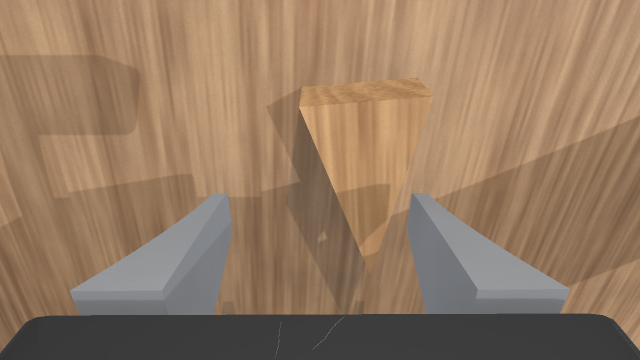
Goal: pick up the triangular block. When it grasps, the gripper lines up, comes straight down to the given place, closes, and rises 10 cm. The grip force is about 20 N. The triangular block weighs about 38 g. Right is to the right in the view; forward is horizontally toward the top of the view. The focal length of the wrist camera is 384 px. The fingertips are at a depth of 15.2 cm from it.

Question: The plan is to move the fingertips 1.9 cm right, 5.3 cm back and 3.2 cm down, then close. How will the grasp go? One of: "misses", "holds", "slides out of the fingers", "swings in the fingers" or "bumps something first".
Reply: holds

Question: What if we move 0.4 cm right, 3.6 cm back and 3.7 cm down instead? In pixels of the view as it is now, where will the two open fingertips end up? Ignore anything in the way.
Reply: (260, 228) and (395, 227)

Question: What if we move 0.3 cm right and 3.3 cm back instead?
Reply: (244, 274) and (406, 274)

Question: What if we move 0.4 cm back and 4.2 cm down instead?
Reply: (248, 171) and (391, 171)
